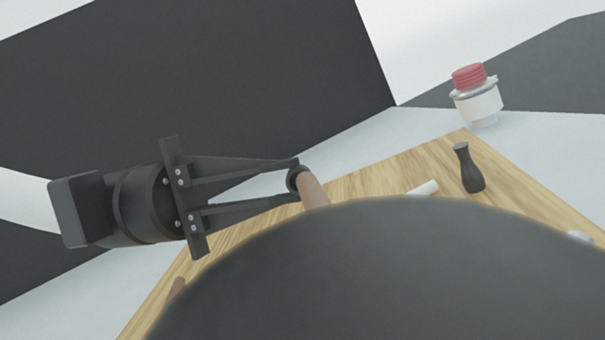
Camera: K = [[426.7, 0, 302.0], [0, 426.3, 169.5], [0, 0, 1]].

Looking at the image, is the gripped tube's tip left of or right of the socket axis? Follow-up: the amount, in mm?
Right, 4.4 mm
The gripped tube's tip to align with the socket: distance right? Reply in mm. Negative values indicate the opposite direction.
-4.4
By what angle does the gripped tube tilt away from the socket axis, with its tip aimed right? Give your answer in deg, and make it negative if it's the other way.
-4.3
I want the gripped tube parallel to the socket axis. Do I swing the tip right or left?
Right
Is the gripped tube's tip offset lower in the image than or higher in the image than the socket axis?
Higher
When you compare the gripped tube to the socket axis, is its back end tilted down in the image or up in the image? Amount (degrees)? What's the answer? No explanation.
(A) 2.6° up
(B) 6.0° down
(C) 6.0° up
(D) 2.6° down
D
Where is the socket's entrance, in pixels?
(299, 181)
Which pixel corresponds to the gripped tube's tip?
(306, 181)
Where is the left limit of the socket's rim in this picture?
(288, 181)
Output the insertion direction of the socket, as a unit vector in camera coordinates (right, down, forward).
[0.00, -0.12, 0.99]
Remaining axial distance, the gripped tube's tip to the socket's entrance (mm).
Can't tell exactly from nearly end-on: roughly 5 to 34 mm. A side view would settle it.
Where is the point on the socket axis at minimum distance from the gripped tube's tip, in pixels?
(299, 184)
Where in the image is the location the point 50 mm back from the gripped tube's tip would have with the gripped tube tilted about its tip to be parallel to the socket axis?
(307, 196)
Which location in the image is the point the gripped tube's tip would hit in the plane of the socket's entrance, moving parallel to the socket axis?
(306, 178)
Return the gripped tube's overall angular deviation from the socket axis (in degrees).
5.0°
